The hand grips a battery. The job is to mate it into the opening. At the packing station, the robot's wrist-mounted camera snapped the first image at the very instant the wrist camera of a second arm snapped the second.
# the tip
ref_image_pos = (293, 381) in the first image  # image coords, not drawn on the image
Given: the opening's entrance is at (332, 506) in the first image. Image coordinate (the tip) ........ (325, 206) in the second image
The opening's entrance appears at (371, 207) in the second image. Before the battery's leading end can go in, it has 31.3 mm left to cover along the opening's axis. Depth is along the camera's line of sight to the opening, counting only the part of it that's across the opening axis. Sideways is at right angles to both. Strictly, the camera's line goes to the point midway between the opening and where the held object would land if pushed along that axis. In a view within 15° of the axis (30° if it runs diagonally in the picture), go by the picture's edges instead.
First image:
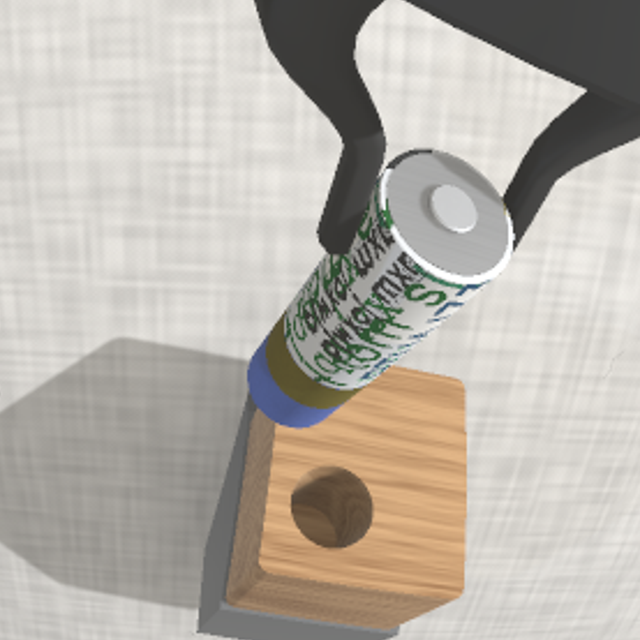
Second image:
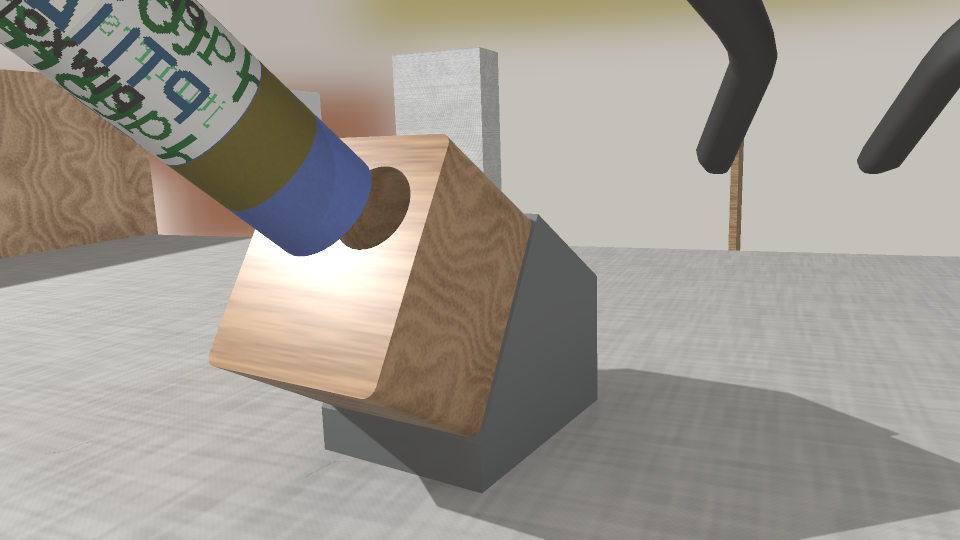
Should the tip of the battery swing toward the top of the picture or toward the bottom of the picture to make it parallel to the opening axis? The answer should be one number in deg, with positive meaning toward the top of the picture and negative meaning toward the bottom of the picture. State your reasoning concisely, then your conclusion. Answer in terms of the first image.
Tip at (293, 381)
50 mm back along its center line: (391, 277)
If it were straight, that would be at (366, 235)
The difference has a component of 39.9 px toward the bottom of the picture
At about 5.27 px/mm, that's 39.9 / 5.27 = 7.6 mm
Its tail end leans asin(7.6 / 50) = 9° that way, so its tip points toward the top of the picture
Answer: -9
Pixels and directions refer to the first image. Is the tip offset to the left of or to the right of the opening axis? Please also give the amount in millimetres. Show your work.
Tip at (293, 381), opening at (332, 506)
Gap along the axis ≈ 31.3 mm
Pushed straight in, it lands at (263, 438)
Its miss has a component of 61.8 px to the left
Scale that way ≈ 3.85 px/mm
Offset = 61.8 / 3.85 = 16.1 mm
Answer: left, 16.1 mm
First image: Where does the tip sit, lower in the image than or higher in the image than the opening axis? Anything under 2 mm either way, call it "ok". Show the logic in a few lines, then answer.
Tip at (293, 381), opening at (332, 506)
Gap along the axis ≈ 31.3 mm
Pushed straight in, it lands at (263, 438)
Its miss has a component of 69.4 px toward the top of the picture
Scale that way ≈ 3.79 px/mm
Offset = 69.4 / 3.79 = 18.3 mm
Answer: higher
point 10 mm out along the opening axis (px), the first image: (345, 493)
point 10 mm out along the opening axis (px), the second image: (345, 187)
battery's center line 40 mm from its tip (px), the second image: (133, 45)
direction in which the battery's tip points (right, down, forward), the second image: [0.51, 0.49, 0.71]
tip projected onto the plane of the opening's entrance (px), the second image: (421, 271)
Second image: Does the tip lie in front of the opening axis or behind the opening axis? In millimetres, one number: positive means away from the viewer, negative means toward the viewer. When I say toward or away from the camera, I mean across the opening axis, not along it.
-23.7
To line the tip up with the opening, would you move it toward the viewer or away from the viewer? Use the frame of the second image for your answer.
away
